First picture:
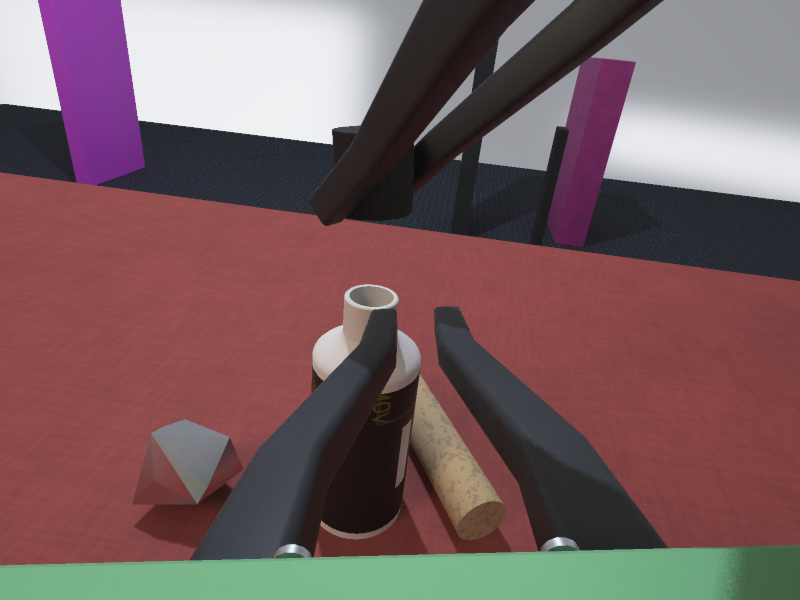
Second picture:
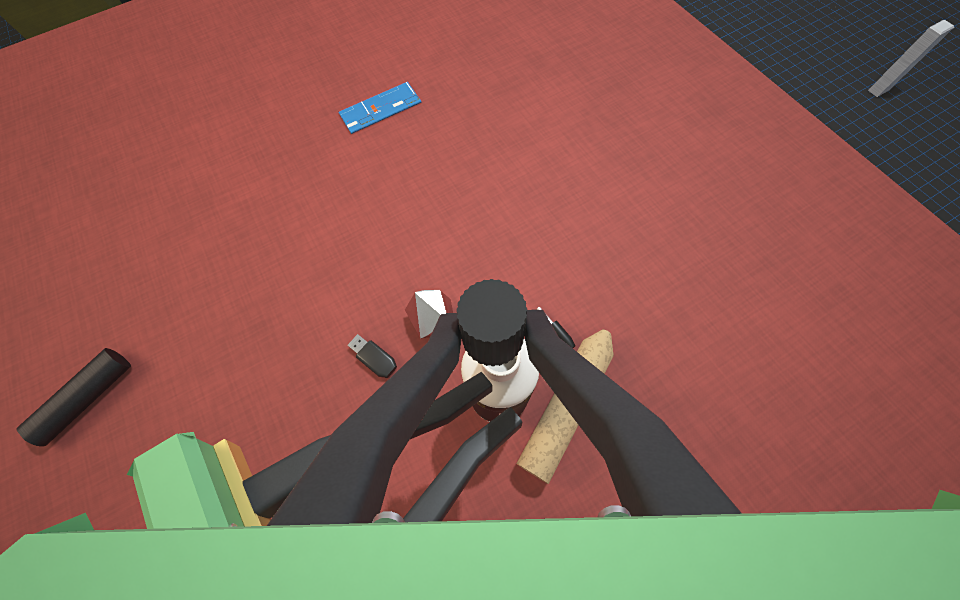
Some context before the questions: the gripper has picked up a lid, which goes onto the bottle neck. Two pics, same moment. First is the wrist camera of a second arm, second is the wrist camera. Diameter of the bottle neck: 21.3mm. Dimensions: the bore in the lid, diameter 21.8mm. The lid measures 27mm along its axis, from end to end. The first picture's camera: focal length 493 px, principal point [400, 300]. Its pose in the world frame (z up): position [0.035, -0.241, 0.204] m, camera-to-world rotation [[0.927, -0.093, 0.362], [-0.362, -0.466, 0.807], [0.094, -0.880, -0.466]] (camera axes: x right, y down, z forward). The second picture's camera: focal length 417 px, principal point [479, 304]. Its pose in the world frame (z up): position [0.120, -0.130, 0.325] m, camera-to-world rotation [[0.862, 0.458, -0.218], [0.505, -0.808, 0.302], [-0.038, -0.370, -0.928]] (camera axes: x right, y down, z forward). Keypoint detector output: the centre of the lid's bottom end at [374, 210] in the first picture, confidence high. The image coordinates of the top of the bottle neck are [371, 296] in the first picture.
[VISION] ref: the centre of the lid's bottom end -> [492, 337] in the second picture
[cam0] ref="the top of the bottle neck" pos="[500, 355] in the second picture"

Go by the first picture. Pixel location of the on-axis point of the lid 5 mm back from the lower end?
[373, 196]
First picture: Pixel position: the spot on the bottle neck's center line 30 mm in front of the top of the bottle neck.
[377, 223]
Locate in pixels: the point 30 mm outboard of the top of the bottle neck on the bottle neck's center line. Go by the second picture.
[501, 338]
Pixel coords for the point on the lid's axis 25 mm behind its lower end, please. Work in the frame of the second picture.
[491, 311]
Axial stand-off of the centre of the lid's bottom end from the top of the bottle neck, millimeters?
35.9 mm
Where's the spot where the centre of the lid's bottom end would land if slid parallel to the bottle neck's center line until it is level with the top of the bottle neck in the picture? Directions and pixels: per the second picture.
[493, 357]
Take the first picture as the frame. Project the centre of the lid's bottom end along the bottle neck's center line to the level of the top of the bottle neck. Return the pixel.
[367, 300]
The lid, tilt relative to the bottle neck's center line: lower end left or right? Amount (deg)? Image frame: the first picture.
Right, 5°
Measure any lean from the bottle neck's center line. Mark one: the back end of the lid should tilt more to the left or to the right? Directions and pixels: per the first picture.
right
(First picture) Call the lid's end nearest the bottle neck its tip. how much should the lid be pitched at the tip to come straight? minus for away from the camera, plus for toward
-3°
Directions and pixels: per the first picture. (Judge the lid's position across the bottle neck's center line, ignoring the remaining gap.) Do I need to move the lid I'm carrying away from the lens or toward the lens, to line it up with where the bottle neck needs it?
I need to move it away from the lens.
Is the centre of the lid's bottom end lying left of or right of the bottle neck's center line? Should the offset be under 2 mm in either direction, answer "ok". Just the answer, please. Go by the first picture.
ok
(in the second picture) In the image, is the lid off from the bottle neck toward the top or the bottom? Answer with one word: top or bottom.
bottom
